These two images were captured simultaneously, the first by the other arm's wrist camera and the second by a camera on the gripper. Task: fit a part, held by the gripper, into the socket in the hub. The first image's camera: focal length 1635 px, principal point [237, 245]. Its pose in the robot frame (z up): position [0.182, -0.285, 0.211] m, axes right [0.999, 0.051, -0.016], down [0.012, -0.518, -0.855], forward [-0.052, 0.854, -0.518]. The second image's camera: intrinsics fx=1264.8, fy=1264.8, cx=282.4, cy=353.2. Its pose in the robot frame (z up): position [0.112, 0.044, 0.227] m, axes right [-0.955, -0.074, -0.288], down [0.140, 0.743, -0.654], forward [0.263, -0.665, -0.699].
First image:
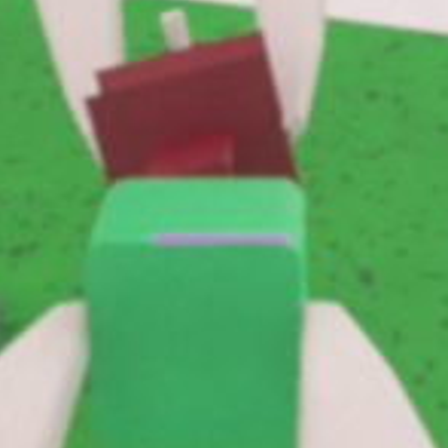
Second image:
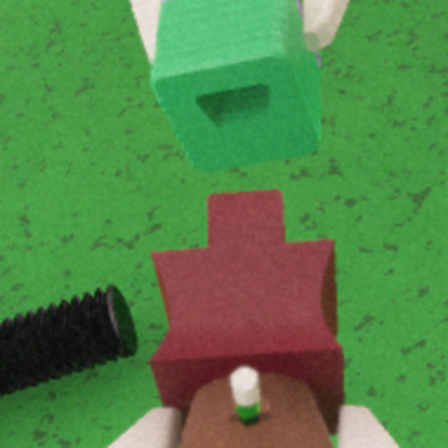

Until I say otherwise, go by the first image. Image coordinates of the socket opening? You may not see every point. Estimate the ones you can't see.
[200, 257]
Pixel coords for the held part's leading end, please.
[193, 195]
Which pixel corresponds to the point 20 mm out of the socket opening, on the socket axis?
[211, 197]
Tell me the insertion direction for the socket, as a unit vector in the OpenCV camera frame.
[-0.05, 0.38, -0.92]
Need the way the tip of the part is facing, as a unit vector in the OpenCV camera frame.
[0.00, 0.31, -0.95]
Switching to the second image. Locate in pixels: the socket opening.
[237, 106]
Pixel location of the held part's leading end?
[246, 204]
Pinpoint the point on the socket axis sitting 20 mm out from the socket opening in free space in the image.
[231, 201]
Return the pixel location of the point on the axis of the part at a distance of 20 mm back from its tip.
[250, 314]
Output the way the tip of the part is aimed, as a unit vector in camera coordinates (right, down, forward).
[-0.04, -0.86, 0.50]
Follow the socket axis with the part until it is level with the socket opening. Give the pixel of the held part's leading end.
[251, 104]
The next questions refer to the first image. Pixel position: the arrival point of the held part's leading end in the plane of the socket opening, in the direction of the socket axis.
[179, 258]
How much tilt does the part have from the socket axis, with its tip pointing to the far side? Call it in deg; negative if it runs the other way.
-5
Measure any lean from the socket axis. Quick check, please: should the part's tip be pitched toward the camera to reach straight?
No
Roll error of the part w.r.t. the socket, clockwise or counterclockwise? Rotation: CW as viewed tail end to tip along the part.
Clockwise
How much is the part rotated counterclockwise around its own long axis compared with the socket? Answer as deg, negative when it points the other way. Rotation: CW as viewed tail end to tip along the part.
-13
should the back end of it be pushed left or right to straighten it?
right
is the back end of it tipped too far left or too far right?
left
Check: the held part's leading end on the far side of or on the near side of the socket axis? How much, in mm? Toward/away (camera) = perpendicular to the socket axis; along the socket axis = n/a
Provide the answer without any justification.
0.7 mm to the far side
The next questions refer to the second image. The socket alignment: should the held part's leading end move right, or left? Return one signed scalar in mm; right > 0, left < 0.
-2.4
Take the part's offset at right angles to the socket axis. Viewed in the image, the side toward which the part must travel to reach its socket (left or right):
Left
